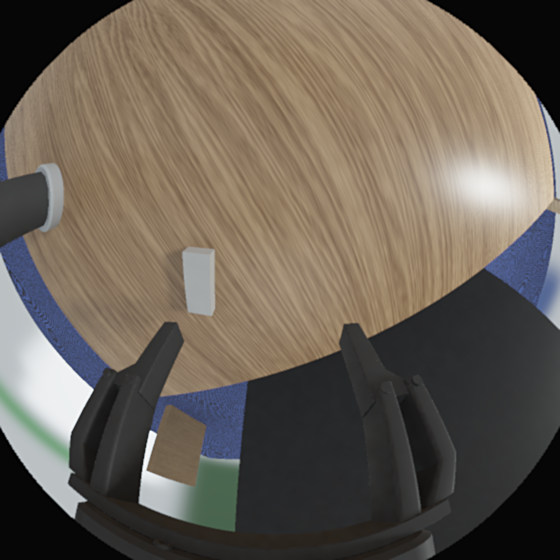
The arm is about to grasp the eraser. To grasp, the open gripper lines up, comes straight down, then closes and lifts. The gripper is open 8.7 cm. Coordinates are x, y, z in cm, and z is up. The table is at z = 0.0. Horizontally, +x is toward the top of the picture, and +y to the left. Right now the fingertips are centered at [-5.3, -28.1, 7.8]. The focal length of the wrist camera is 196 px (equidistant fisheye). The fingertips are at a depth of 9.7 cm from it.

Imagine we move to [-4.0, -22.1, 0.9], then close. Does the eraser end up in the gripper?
Yes.
